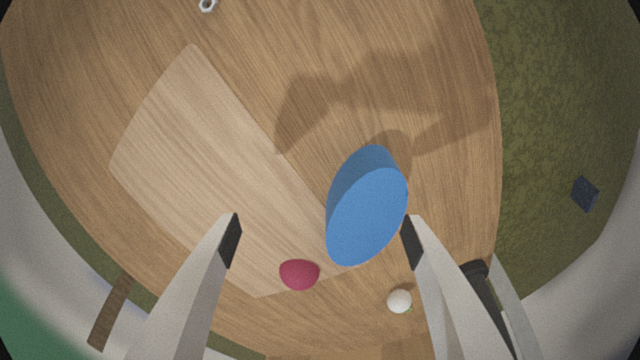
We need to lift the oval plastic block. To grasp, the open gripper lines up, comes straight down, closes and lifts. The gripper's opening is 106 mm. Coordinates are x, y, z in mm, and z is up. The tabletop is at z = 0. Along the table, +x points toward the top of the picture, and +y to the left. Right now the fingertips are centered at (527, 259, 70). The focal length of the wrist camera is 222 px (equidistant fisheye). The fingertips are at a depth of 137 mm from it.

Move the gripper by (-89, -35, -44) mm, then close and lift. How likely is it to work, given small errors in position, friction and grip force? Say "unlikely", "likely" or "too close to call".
unlikely

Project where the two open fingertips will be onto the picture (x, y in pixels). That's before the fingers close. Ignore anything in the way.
(303, 256) and (401, 253)

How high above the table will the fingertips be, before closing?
27 mm

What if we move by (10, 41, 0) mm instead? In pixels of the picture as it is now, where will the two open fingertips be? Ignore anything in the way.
(184, 207) and (340, 213)

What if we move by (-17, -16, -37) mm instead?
(276, 207) and (403, 207)
